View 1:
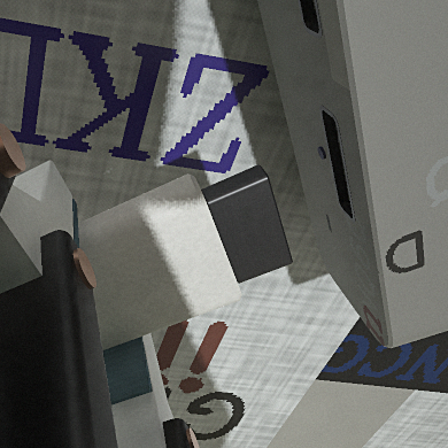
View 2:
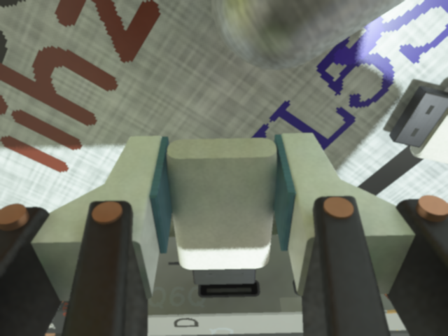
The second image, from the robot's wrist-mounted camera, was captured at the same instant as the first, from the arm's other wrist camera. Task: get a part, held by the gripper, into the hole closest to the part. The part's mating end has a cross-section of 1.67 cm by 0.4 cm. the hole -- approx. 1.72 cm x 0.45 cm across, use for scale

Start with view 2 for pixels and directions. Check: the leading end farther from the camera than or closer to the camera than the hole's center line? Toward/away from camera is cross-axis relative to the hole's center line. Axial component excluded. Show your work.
View 2: leading end at (224, 278), hole at (228, 288)
View 1: leading end at (277, 215), hole at (338, 166)
Let g be the gap along the axis, d the offset away from view 2's camera, and s the offset to the right in view 2
s ≈ -1.3 mm
In view 2 it looks 2.7 mm out along the axis: 0.56 g + 0.83 d + 0.01 s = 2.7
In view 1 it looks 9.3 mm out along the axis: 0.97 g + 0.21 d - 0.15 s = 9.3
Solving: g = 10.2 mm, d = -3.6 mm
=> closer
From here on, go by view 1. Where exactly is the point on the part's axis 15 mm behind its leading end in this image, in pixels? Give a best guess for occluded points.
(179, 255)
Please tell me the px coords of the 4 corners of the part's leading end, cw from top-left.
(258, 161), (268, 174), (294, 264), (284, 249)
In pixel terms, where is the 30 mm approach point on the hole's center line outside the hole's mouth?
(143, 247)
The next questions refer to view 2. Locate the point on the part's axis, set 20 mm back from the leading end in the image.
(223, 228)
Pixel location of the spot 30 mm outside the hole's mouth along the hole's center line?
(228, 218)
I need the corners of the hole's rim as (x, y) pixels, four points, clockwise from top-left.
(200, 282), (256, 281), (258, 294), (200, 295)
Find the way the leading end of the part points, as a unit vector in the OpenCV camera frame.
[0.01, 0.79, 0.62]
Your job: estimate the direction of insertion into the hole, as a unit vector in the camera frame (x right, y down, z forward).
[0.01, 0.79, 0.62]
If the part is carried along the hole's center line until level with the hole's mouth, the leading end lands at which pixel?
(224, 299)
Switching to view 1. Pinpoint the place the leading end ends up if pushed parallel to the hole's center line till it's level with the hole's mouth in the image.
(351, 185)
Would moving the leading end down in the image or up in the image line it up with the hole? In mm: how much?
3.2 mm up
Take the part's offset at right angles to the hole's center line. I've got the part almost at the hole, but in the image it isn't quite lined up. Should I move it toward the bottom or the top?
top
